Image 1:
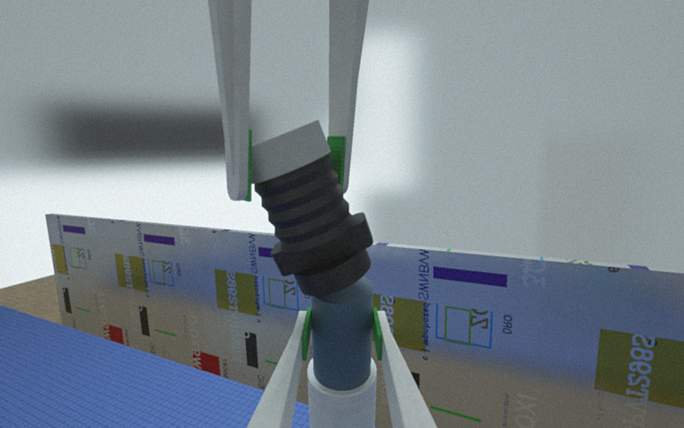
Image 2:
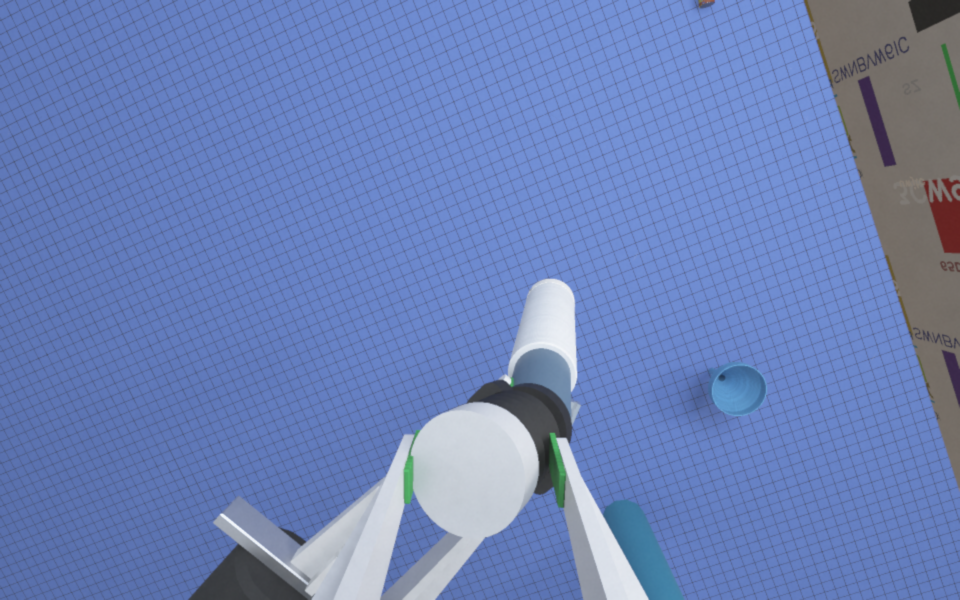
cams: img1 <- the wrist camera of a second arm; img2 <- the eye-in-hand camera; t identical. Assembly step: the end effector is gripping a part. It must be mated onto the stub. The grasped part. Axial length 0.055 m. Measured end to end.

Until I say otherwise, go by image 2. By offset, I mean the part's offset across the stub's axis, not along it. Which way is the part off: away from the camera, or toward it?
toward
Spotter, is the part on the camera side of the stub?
Yes
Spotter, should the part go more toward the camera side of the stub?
No
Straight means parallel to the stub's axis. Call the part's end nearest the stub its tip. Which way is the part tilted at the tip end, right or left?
Right
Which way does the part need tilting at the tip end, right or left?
Left
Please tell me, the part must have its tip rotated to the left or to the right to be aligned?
To the left.
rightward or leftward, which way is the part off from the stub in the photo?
leftward
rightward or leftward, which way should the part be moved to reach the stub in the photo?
rightward
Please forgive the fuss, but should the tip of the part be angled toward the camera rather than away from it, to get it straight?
Yes
